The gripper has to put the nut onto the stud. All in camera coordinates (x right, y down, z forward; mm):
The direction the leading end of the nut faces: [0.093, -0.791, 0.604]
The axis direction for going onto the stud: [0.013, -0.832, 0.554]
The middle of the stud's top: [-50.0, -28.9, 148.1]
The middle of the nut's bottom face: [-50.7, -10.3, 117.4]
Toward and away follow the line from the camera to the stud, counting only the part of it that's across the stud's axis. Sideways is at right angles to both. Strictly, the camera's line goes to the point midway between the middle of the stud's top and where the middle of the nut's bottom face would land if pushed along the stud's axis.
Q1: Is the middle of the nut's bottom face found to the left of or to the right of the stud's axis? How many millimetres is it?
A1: 7 mm left
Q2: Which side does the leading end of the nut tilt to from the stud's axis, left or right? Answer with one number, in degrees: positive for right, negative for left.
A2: +6
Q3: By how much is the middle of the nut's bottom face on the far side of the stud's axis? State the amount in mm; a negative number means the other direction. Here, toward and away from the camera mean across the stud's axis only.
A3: -13
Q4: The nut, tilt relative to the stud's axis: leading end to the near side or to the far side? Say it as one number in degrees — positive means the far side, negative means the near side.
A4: +1
